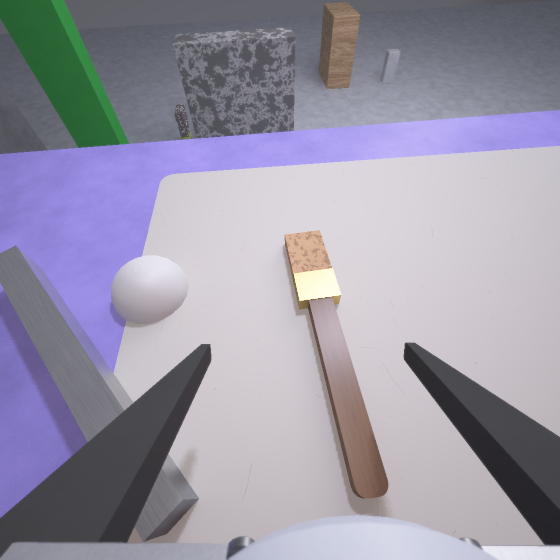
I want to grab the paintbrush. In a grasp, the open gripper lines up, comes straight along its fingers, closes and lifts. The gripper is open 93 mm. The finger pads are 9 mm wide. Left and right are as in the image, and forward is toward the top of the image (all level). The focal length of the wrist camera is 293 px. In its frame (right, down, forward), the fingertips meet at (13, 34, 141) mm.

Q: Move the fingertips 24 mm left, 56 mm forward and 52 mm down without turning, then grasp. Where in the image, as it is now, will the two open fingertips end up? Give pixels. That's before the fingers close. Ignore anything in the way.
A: (204, 306) and (329, 305)

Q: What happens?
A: A finger hits the paintbrush on the way in.
